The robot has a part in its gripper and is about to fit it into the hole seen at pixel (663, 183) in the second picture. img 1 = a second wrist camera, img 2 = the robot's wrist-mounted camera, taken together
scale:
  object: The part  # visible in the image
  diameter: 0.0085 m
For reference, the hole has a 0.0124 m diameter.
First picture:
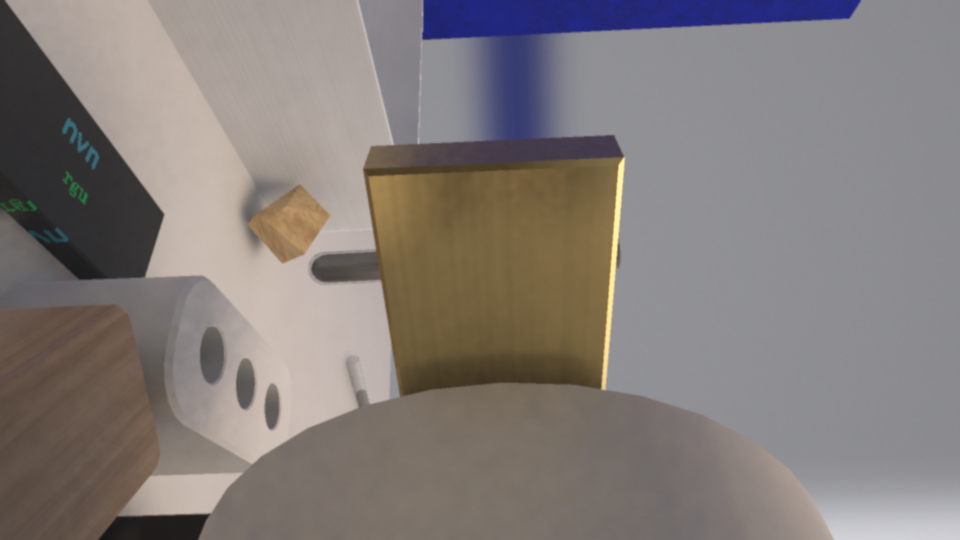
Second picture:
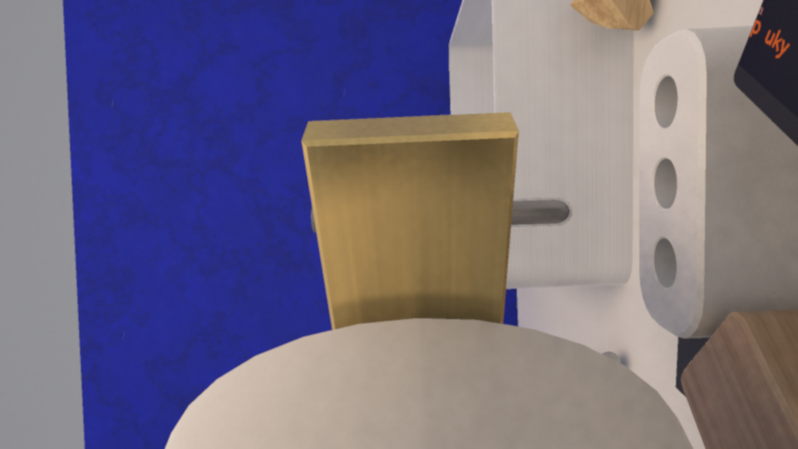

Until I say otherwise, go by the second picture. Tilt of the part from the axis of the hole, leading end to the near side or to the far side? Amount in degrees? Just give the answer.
1.2 degrees to the near side
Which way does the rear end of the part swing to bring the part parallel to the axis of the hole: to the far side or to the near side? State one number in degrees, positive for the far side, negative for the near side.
-1.2
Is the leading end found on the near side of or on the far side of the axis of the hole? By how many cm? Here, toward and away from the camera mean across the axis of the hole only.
2.71 cm to the far side
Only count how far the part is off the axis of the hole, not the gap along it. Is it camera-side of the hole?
No.
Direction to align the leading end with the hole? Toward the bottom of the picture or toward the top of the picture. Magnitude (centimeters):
0.64 cm up
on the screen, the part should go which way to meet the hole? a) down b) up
b
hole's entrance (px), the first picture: (247, 383)
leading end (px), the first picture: (308, 269)
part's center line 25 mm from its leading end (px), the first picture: (407, 264)
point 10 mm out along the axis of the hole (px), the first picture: (287, 381)
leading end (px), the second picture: (571, 211)
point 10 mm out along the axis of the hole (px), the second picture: (623, 185)
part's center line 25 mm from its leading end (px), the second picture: (487, 213)
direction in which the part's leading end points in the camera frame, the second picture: [1.00, -0.03, -0.05]
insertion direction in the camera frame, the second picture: [1.00, -0.04, -0.03]
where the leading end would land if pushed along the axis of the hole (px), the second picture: (621, 209)
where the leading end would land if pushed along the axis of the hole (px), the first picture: (251, 271)
